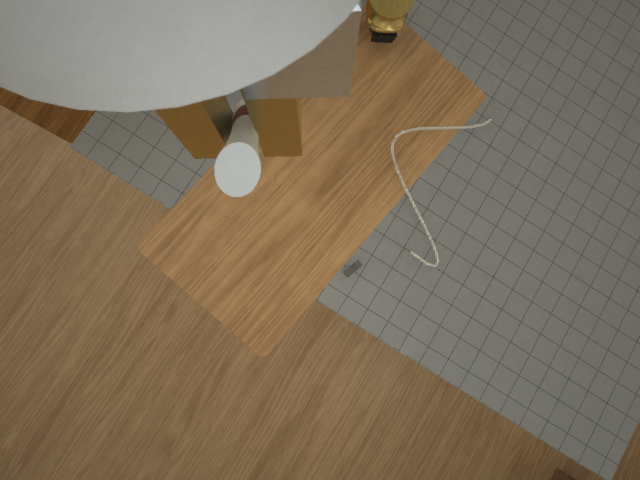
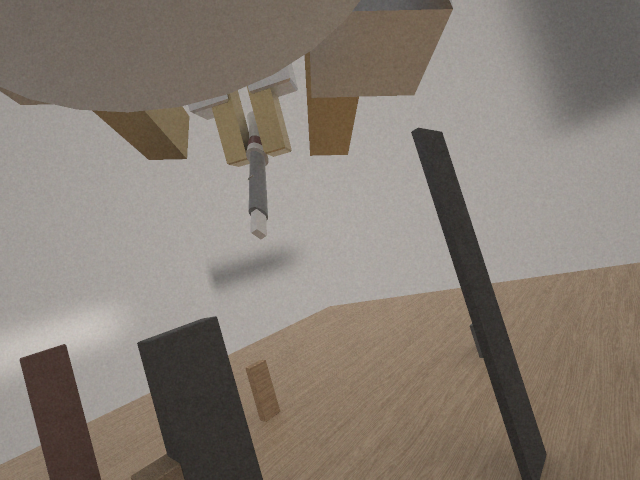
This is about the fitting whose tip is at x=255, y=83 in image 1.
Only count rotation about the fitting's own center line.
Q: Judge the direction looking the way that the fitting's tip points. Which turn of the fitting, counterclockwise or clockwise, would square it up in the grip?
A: Counterclockwise
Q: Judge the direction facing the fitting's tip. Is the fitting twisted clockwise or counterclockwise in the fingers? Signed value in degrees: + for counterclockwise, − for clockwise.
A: 20
